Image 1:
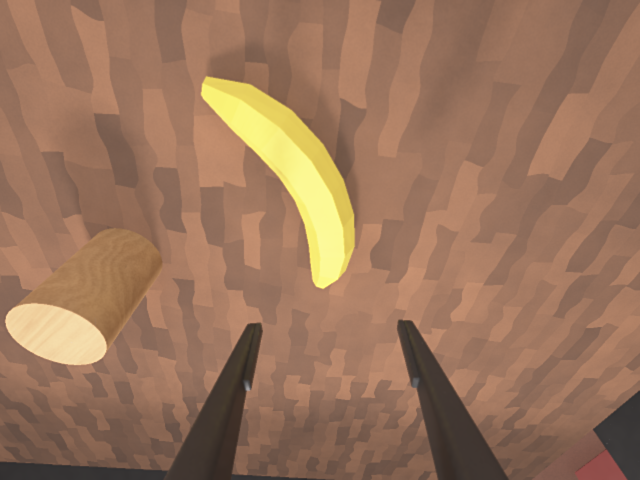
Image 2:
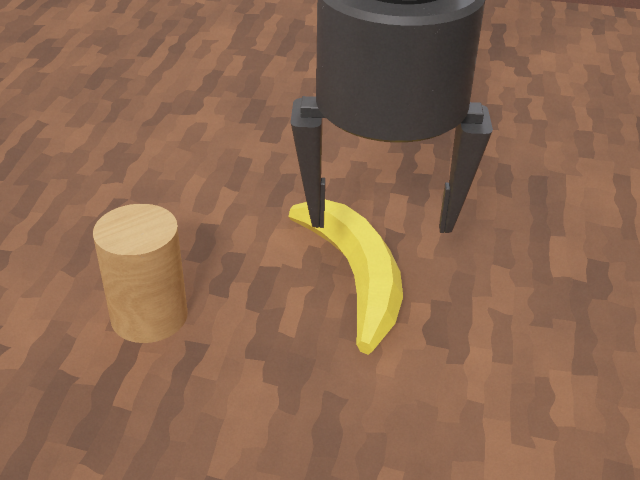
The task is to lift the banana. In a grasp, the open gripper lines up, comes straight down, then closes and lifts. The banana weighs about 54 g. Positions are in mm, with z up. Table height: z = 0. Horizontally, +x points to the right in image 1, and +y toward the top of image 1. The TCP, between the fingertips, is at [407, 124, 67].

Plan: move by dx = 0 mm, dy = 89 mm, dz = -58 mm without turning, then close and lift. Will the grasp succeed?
No

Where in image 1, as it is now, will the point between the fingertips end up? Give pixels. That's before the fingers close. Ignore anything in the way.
[330, 95]

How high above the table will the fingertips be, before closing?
10 mm

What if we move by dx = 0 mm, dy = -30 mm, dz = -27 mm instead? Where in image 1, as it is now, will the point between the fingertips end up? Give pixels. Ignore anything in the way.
[327, 323]

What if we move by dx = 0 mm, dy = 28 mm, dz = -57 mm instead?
[328, 212]

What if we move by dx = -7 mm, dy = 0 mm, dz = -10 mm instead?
[314, 309]

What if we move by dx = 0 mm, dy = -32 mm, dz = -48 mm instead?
[327, 300]
